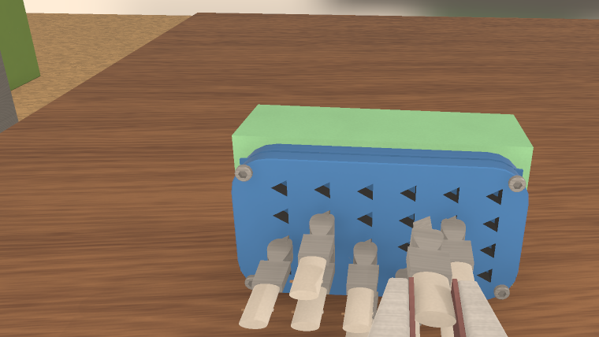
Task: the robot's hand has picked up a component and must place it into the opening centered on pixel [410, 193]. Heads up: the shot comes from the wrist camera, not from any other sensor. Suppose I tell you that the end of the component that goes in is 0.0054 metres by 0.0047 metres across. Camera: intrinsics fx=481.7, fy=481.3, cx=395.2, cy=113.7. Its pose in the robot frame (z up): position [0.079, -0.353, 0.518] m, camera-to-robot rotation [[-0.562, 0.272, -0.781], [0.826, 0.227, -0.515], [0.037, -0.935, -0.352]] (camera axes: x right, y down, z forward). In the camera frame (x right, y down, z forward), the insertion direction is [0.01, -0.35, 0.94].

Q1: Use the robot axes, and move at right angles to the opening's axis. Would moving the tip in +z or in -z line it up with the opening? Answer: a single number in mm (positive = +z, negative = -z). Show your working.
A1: Move right ≈ -3.7 mm, along [-0.55, 0.83, 0.09]
Move away from the camera ≈ 6.1 mm, along [-0.05, 0.08, -1.00]
z: -3.7 × 0.09 + 6.1 × -1.0 = -6.4 mm
So: -6.4
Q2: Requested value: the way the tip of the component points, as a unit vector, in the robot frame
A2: [-0.82, -0.54, -0.18]
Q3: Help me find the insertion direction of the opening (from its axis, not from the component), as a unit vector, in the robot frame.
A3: [-0.84, -0.55, 0.00]
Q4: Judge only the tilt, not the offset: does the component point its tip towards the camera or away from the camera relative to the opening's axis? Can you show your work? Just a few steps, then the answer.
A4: If it were straight, the component would be seen about 33° from end-on
It's seen about 23° from end-on
Its rear end leans 33 - 23 = 10° towards the camera, so its tip points away from the camera
So: Away
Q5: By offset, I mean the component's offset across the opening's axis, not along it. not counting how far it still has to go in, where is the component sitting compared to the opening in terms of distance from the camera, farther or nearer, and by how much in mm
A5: nearer, 6.1 mm
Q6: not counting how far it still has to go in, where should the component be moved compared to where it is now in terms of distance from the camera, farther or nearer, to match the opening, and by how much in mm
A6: farther, 6.1 mm
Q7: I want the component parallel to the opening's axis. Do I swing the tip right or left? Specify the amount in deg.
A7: Right, 1°
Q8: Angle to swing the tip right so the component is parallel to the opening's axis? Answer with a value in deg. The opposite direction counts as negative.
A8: 1
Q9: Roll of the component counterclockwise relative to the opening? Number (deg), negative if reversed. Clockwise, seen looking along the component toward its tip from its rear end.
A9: -5
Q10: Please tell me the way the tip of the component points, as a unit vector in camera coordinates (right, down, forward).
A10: [0.01, -0.18, 0.98]
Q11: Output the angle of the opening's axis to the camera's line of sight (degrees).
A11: 30°
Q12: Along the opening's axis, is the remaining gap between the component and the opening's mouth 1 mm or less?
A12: No
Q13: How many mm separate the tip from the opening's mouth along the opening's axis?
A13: 28.6 mm
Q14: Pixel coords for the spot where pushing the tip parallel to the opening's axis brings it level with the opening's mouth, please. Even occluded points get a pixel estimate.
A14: (420, 177)
